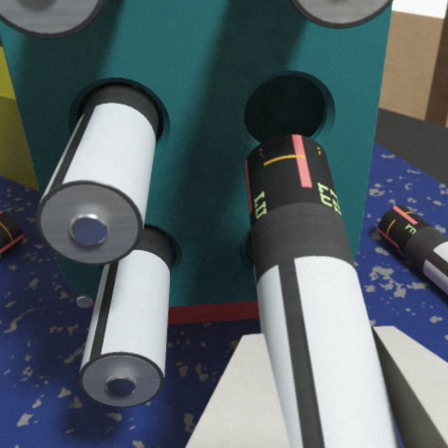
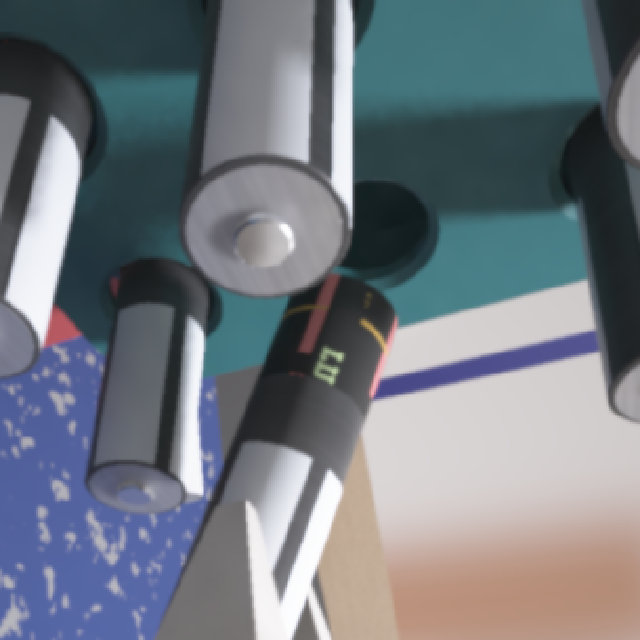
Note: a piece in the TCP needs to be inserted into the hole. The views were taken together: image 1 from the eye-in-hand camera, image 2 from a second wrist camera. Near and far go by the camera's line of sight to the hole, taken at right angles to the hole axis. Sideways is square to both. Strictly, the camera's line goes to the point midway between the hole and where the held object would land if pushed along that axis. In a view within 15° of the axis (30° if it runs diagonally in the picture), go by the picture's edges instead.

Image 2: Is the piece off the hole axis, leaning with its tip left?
No
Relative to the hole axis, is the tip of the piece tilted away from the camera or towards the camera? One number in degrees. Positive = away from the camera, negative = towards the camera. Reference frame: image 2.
-4.0
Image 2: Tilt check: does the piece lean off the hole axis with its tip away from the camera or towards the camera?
Towards
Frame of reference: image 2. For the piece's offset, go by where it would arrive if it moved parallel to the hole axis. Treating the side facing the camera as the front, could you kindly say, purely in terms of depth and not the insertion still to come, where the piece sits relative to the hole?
In front of it
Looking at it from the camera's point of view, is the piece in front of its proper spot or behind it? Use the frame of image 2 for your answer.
front
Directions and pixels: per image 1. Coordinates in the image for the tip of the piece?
(285, 163)
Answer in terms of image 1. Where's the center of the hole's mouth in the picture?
(286, 118)
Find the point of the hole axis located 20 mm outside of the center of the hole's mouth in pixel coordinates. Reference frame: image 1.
(301, 155)
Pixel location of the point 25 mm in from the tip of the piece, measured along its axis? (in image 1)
(302, 258)
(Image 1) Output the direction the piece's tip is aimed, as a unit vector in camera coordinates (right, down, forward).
[-0.06, -0.74, 0.67]
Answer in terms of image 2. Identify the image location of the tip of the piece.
(342, 313)
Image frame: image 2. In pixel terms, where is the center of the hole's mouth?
(366, 241)
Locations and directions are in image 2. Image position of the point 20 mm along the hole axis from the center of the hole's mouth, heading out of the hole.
(367, 331)
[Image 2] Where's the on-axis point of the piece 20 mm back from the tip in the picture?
(304, 416)
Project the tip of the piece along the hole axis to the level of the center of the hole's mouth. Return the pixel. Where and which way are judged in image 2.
(343, 233)
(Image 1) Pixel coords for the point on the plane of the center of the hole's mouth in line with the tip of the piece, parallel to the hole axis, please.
(274, 130)
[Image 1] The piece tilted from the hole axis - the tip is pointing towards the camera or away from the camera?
Towards
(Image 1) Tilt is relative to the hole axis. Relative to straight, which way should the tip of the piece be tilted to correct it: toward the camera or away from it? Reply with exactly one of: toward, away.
away
